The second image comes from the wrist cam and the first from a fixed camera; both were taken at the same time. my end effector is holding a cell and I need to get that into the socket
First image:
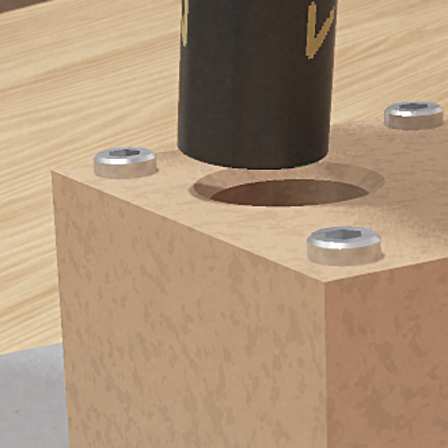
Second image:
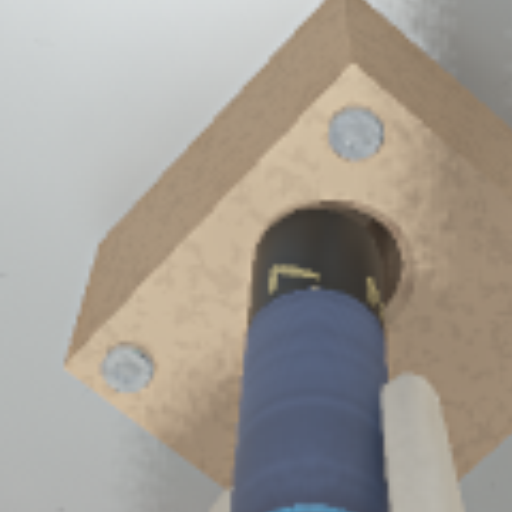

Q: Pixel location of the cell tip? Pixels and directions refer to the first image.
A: [252, 151]
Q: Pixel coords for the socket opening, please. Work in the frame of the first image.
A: [289, 183]
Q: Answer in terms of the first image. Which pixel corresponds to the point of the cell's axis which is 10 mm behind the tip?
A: [257, 45]
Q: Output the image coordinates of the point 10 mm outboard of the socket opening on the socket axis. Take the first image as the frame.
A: [286, 78]
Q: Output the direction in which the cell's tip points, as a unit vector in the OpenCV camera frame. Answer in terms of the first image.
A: [-0.04, 0.91, 0.41]
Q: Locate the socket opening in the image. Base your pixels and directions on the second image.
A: [335, 273]
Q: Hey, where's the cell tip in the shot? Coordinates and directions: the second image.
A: [316, 263]
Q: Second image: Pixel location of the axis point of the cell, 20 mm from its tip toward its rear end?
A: [315, 366]
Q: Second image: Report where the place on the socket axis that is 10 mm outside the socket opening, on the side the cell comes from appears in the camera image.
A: [338, 313]
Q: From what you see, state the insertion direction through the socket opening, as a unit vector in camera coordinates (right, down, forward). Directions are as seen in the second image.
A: [0.02, -0.37, 0.93]
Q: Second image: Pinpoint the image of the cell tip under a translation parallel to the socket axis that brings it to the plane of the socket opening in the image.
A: [316, 250]
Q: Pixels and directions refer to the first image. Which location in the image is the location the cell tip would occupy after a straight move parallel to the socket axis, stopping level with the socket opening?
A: [253, 187]
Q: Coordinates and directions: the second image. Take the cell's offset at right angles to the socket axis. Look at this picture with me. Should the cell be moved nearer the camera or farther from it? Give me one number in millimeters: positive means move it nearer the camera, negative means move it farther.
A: -3.0 mm
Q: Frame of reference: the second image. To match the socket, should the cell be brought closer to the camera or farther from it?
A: Farther
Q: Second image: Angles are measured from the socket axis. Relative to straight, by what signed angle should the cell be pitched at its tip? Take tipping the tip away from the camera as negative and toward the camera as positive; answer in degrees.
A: -5°
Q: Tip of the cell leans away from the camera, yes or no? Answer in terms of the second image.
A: No
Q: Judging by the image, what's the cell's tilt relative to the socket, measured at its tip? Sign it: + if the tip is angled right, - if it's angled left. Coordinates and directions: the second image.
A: 2°
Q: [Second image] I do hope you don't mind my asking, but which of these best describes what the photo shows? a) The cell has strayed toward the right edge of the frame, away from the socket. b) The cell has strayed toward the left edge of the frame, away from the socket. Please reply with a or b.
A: b
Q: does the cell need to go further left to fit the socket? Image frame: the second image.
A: no
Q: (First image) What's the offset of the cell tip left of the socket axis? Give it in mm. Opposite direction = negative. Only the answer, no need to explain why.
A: 3.4
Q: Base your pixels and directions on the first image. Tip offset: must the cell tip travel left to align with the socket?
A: No
